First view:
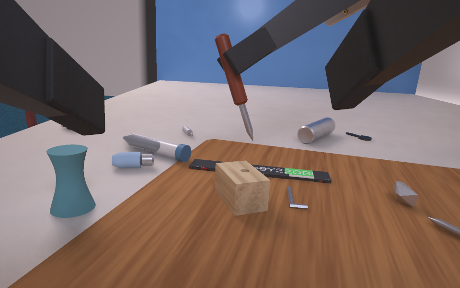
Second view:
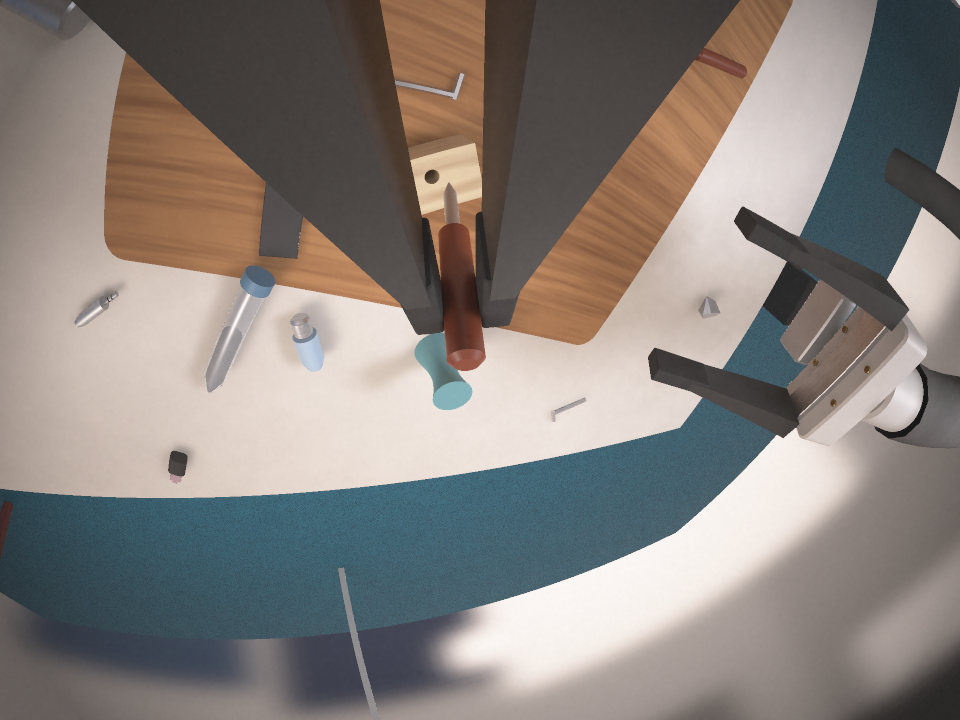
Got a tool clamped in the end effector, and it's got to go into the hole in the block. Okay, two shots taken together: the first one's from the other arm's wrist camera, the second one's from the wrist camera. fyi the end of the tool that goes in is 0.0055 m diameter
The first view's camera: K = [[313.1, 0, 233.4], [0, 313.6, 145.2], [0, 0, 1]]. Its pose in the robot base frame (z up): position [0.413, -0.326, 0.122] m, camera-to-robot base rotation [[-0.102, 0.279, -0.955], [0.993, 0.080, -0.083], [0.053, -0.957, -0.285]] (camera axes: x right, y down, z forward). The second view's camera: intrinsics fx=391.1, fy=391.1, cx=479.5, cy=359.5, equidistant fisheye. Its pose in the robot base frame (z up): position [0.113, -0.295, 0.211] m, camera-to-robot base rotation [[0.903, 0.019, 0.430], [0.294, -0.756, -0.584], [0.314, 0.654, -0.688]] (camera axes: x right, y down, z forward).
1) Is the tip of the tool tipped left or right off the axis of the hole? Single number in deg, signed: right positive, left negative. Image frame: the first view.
21
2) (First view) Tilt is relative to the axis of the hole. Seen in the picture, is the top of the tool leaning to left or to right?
left
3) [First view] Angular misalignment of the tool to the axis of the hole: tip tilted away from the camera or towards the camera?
towards
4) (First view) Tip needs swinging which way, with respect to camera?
Away from the camera.
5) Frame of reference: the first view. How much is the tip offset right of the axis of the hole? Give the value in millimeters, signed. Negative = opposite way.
4.7
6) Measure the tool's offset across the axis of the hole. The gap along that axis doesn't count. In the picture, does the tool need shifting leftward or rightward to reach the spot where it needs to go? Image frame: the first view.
It needs shifting leftward.
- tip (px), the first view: (252, 140)
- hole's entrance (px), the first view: (244, 170)
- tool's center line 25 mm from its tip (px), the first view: (243, 111)
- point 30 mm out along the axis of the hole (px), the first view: (247, 136)
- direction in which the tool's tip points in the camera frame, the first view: [0.29, 0.94, 0.15]
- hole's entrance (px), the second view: (432, 176)
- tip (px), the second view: (448, 183)
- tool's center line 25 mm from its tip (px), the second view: (452, 220)
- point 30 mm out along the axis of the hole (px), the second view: (447, 195)
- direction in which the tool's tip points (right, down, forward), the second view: [-0.11, -0.88, 0.47]
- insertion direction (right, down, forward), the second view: [-0.31, -0.65, 0.69]
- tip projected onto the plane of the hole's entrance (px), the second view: (435, 168)
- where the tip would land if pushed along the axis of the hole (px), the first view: (250, 171)
